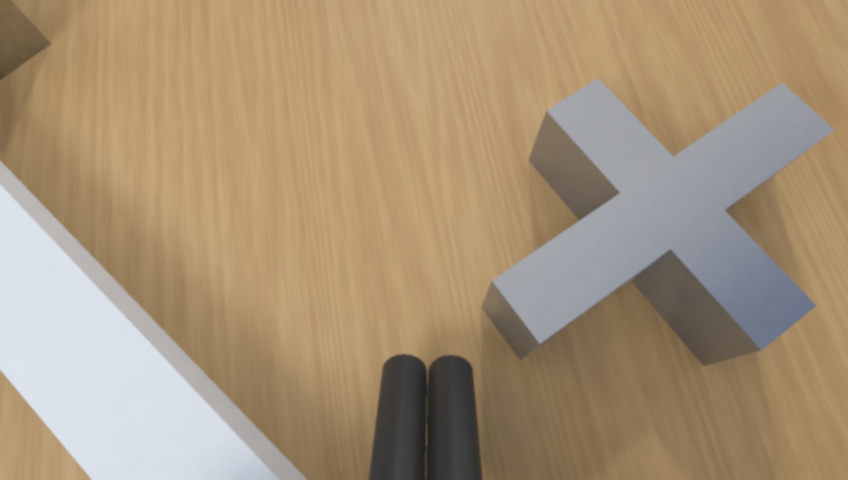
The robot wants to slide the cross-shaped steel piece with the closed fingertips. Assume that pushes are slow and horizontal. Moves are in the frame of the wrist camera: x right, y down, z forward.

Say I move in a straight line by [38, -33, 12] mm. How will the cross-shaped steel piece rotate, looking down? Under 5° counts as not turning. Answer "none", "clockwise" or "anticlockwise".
clockwise

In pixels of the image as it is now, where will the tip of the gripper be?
[562, 246]
